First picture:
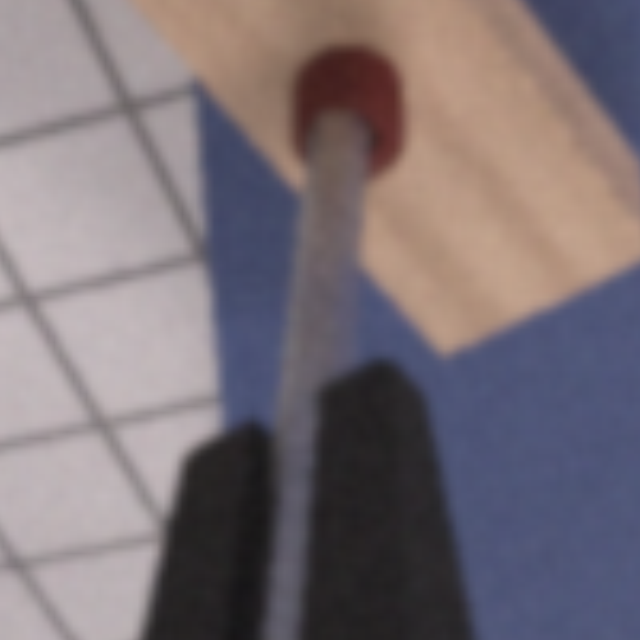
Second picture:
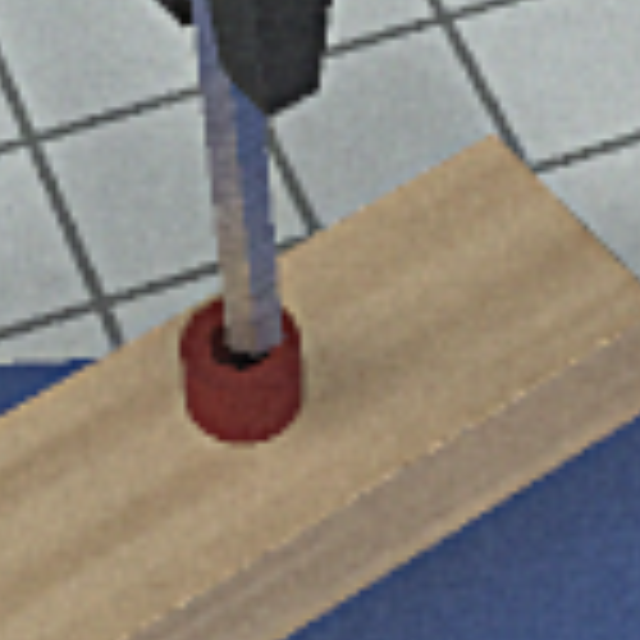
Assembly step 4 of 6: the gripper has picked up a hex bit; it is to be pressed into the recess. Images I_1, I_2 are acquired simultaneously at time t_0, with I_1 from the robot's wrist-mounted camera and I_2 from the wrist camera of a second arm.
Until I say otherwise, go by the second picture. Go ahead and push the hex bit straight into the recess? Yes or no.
No. Swing the hex bit's rear end 3° closer to the camera, pivoting on its tip. Shift the hex bit 1 mm left and 1 mm closer to the camera. Then push it straight in.
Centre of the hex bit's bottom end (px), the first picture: (339, 130)
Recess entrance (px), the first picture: (348, 139)
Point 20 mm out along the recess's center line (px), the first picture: (348, 281)
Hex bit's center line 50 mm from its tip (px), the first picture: (300, 548)
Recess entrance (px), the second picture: (240, 343)
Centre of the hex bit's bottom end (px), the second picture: (254, 333)
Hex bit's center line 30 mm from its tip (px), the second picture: (232, 101)
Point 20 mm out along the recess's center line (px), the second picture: (229, 201)
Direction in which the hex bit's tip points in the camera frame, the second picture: [0.00, 0.67, 0.74]
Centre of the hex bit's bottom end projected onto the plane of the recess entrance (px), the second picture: (254, 335)
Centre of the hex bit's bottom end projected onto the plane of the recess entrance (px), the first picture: (339, 128)

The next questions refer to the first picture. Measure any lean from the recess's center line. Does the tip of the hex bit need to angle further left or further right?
Further left

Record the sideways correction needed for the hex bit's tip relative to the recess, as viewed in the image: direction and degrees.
Left, 3°
